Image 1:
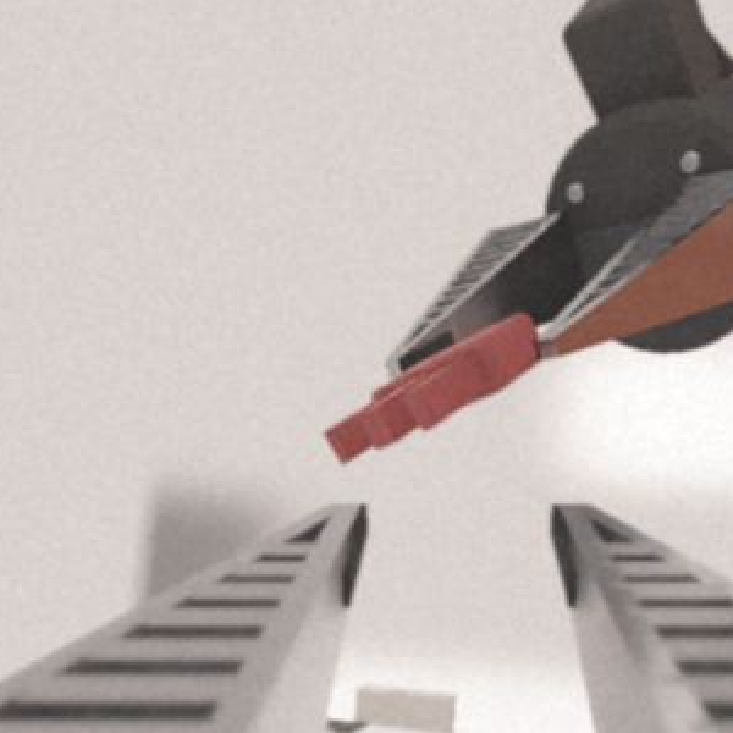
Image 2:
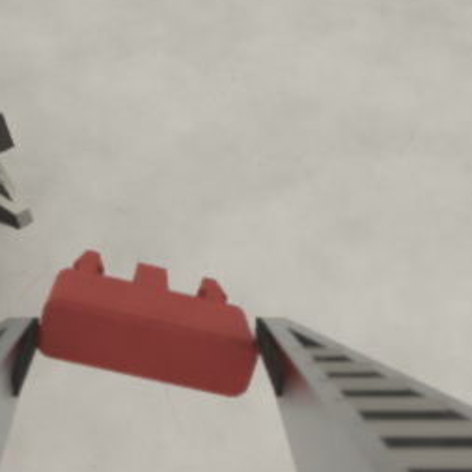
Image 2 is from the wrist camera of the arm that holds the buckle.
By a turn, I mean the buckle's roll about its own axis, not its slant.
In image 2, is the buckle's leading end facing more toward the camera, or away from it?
away

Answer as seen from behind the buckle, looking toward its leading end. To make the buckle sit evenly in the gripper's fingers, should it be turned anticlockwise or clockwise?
anticlockwise

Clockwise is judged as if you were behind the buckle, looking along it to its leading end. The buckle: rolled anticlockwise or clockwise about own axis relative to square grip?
clockwise
